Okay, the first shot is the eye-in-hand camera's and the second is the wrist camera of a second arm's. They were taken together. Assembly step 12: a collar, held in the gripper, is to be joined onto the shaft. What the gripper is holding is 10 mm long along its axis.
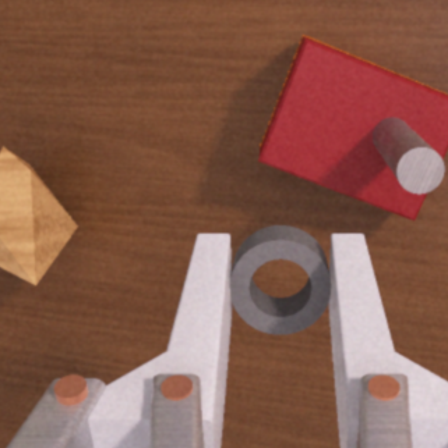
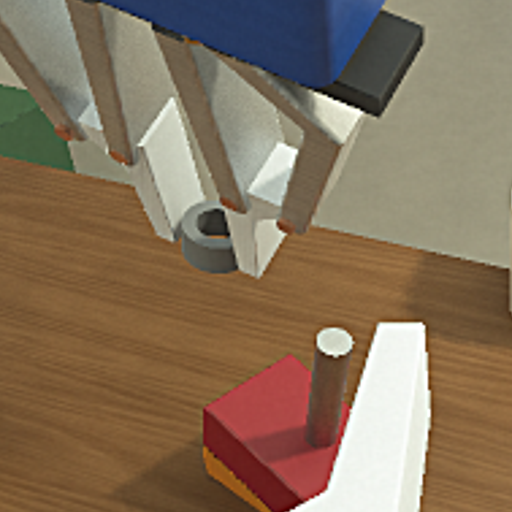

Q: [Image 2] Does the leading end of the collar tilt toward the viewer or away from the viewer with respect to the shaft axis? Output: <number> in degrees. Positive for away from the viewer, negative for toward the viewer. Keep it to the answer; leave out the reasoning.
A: 0.0

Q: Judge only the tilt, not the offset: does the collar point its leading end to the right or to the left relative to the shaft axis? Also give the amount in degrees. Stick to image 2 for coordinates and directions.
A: 0.0 degrees

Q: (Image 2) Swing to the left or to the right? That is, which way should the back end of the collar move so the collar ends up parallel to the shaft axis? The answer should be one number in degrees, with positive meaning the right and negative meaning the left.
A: 0.0
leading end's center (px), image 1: [280, 270]
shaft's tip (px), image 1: [420, 170]
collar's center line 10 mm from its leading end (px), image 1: [280, 288]
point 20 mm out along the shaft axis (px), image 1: [437, 190]
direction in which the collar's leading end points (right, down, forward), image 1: [0.00, -0.32, 0.95]
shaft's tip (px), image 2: [334, 341]
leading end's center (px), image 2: [217, 249]
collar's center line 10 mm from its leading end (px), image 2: [218, 224]
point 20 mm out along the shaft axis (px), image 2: [341, 298]
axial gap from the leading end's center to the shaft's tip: 33.8 mm
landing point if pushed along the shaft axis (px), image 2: [215, 327]
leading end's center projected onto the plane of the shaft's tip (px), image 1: [280, 224]

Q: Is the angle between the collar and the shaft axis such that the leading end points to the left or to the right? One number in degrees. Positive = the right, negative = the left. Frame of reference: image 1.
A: 0.0
